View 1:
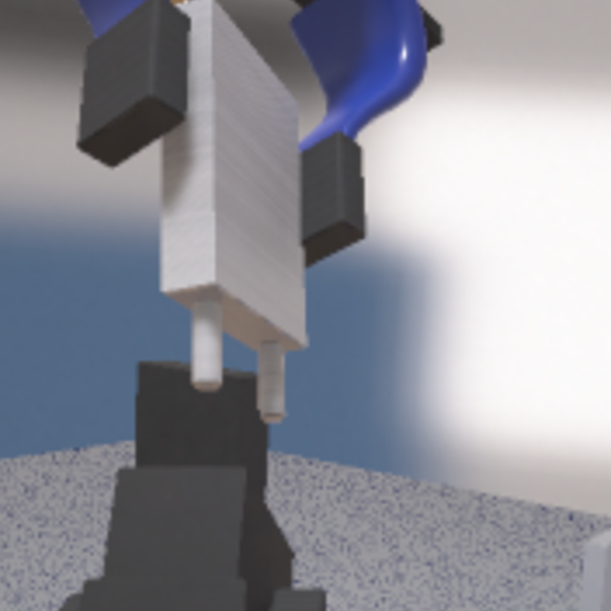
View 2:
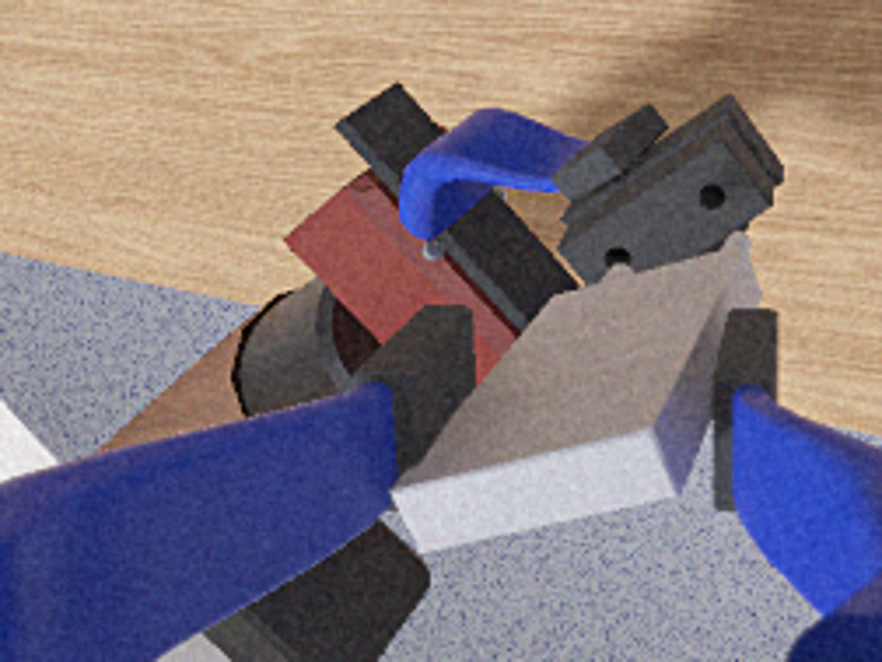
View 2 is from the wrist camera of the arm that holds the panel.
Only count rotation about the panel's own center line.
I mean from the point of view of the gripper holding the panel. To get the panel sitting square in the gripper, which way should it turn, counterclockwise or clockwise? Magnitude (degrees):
20 deg clockwise
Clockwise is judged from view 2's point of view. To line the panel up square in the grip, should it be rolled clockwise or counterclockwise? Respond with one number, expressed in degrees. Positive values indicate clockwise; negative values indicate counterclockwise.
+20
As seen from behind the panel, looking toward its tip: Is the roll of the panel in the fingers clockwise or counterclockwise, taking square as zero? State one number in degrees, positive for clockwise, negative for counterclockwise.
-20
